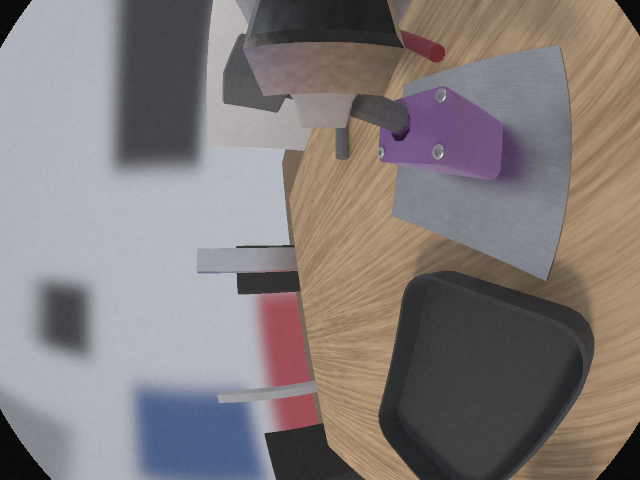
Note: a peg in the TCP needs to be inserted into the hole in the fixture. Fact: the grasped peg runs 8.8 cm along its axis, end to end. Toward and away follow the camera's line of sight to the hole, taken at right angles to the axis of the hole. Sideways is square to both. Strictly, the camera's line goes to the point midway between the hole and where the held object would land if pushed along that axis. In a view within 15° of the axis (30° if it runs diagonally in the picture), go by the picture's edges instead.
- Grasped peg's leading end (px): (398, 118)
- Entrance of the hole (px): (400, 126)
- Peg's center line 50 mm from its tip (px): (311, 86)
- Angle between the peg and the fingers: 67°
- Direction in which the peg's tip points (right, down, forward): [0.92, 0.10, 0.38]
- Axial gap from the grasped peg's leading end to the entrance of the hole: 1 mm
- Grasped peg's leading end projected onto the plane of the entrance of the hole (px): (400, 119)
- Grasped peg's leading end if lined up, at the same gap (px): (398, 125)

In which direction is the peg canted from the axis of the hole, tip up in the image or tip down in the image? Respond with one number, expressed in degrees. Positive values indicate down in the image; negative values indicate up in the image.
6
